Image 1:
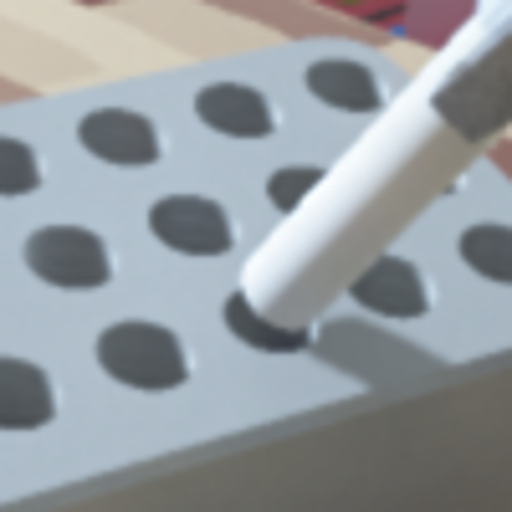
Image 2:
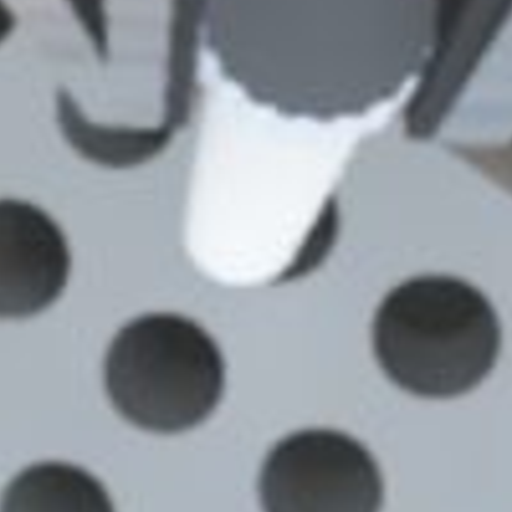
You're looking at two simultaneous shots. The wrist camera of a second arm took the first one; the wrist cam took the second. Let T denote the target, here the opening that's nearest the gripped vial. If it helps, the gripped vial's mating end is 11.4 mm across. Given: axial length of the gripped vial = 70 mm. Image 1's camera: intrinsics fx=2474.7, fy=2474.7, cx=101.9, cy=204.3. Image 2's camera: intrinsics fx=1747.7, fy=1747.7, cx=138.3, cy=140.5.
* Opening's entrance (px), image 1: (270, 319)
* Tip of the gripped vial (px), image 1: (280, 293)
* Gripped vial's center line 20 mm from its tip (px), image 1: (351, 219)
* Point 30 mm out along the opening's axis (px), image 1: (324, 141)
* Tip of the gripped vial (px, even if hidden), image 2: (241, 226)
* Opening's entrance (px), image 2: (275, 220)
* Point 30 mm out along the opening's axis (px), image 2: (243, 271)
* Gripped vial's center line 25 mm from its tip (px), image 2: (260, 171)
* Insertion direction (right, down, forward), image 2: [0.16, -0.09, 0.98]
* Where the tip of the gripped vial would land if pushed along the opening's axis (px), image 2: (243, 223)
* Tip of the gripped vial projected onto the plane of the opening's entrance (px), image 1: (277, 304)

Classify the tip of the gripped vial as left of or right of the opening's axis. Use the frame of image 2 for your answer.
Left

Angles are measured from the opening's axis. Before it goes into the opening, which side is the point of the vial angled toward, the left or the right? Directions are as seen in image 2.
It's angled toward the left.

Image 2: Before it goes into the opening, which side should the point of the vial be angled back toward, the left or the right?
It should be angled back toward the right.

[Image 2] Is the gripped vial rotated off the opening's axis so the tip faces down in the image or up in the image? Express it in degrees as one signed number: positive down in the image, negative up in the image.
19

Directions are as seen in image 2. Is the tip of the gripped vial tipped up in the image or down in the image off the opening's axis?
Down

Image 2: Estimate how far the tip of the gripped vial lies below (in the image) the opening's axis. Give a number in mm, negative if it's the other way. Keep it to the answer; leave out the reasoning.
0.4

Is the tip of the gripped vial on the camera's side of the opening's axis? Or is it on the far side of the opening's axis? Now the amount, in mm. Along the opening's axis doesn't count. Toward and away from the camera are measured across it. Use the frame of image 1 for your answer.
3.2 mm to the far side

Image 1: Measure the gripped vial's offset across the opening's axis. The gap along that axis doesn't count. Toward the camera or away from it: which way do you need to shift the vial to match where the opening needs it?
Toward

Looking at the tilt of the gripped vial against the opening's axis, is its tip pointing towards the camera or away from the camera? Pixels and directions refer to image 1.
Away

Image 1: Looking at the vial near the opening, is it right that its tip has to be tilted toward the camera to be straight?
Yes
